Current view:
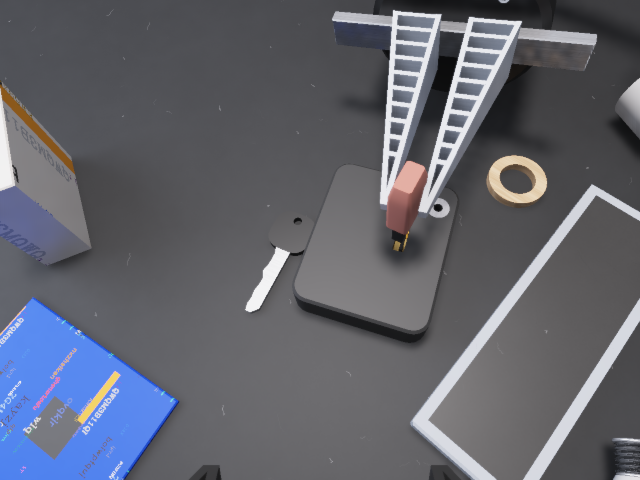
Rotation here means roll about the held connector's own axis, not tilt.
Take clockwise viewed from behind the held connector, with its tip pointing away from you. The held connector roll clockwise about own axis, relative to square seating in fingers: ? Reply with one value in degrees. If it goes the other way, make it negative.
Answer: 11

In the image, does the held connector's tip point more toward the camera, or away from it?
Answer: away

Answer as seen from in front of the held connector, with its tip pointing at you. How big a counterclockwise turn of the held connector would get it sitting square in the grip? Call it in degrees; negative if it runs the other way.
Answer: -11

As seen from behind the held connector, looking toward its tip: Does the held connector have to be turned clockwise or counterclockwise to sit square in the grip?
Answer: counterclockwise

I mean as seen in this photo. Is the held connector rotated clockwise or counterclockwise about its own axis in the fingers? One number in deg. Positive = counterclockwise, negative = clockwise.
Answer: -11
